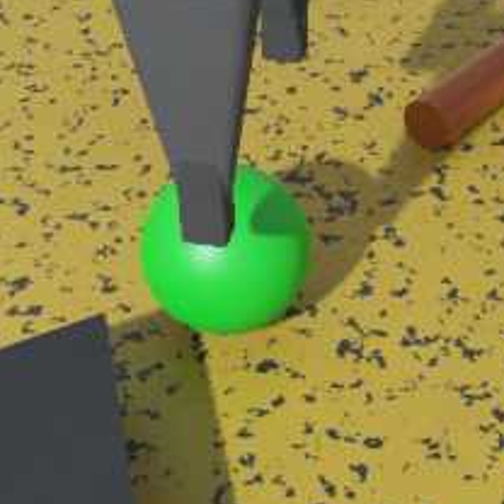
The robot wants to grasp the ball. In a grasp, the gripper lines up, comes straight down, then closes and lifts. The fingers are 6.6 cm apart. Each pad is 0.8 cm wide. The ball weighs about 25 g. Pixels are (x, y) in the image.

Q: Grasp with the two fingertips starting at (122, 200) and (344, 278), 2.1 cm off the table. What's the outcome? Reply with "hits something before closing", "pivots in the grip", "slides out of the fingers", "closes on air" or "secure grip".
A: secure grip
